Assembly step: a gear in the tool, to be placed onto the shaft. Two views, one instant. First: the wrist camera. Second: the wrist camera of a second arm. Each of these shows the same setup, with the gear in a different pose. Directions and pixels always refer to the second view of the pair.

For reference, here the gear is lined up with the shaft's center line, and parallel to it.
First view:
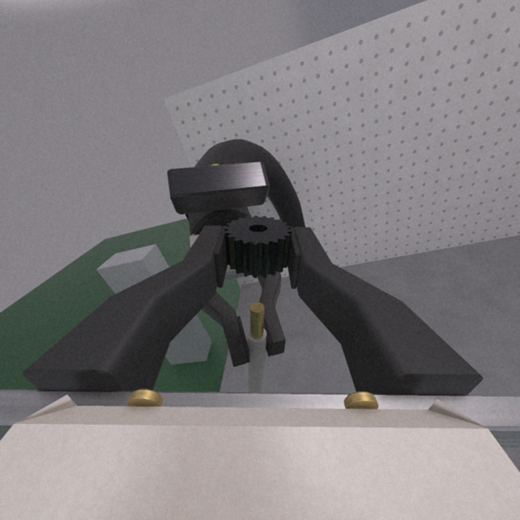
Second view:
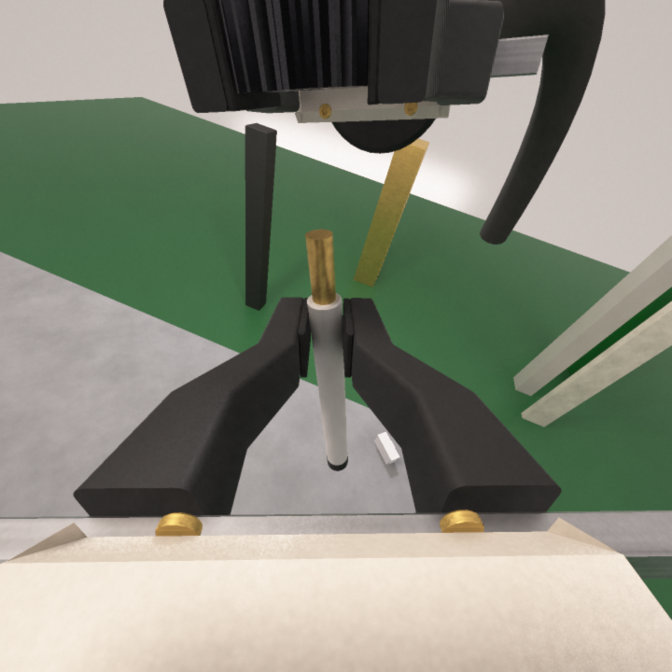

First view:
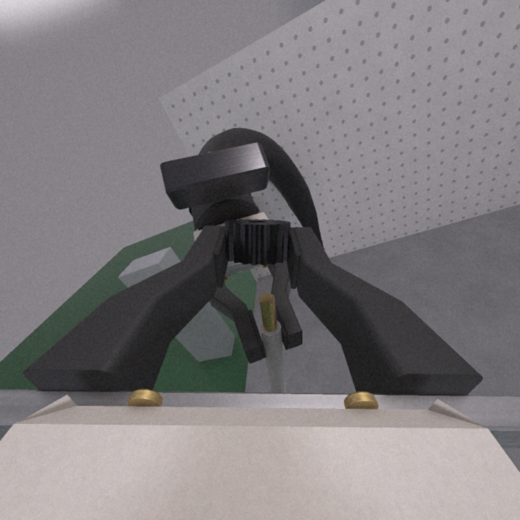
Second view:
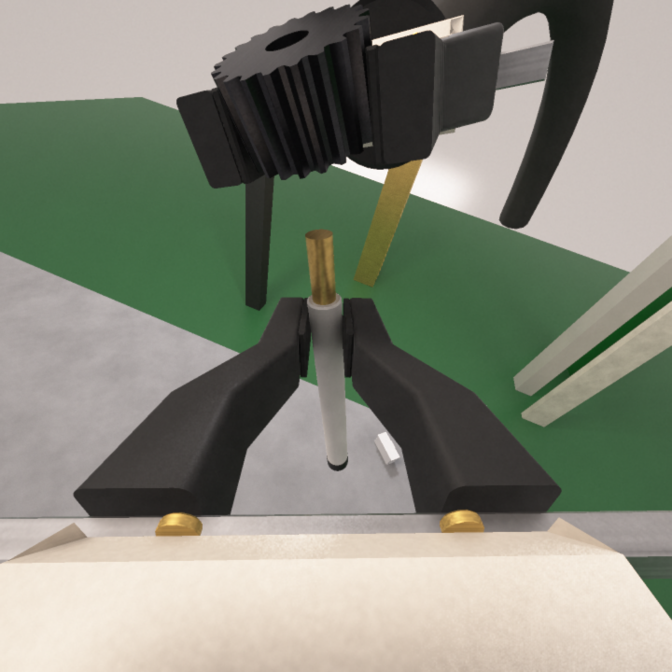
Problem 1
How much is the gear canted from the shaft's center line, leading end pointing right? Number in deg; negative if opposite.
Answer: +13

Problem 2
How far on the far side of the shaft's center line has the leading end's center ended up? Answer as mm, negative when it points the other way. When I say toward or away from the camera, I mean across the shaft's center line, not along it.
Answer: -4.7
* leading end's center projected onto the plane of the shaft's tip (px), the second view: [322, 240]
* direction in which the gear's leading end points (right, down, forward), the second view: [0.24, 0.51, 0.83]

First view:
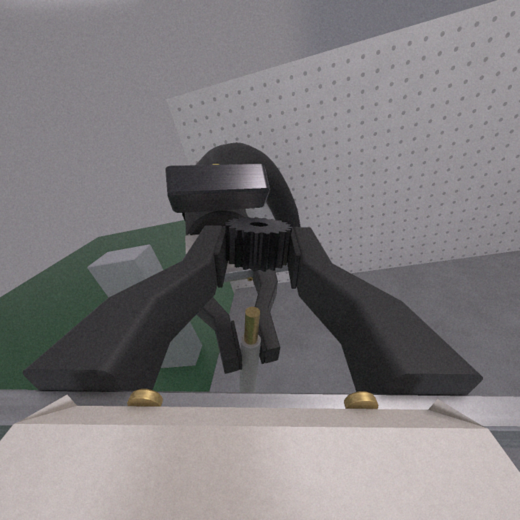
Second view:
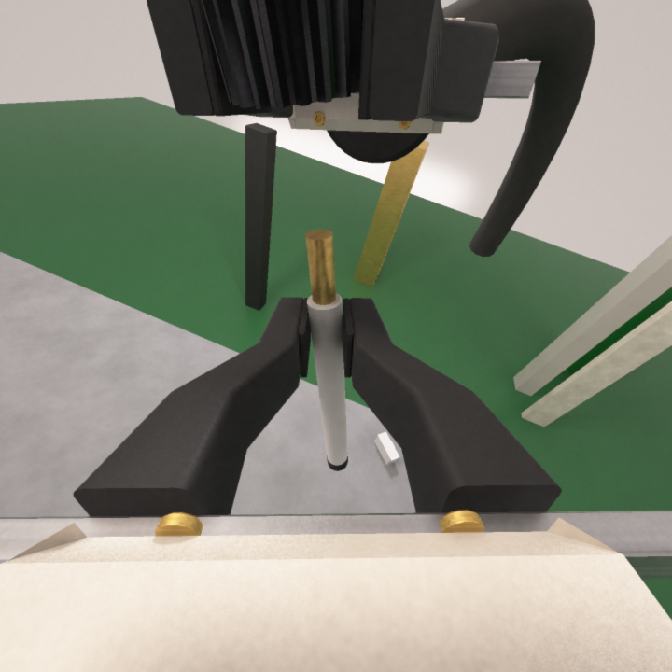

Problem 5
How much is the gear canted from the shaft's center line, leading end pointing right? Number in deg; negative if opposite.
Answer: +3

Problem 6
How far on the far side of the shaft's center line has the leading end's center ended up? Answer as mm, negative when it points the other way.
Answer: -3.0
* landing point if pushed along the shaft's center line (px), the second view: [314, 238]
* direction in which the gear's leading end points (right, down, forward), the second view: [0.08, 0.66, 0.75]
